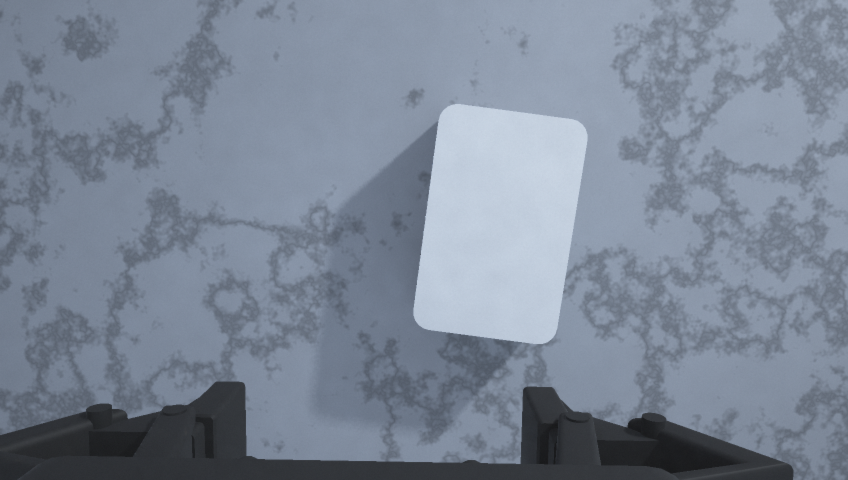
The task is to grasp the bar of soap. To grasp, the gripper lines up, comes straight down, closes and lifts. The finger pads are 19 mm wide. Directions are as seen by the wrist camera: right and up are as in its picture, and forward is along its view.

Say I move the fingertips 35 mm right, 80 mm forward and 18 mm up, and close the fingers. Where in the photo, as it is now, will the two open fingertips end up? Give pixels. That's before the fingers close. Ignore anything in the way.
(405, 309) and (579, 311)

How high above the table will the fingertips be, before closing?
32 mm

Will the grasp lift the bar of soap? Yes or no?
No

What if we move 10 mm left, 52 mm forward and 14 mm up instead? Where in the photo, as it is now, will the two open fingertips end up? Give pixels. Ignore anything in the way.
(262, 331) and (462, 334)

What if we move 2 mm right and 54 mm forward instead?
(301, 374) and (498, 377)

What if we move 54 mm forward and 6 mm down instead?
(296, 390) and (493, 394)
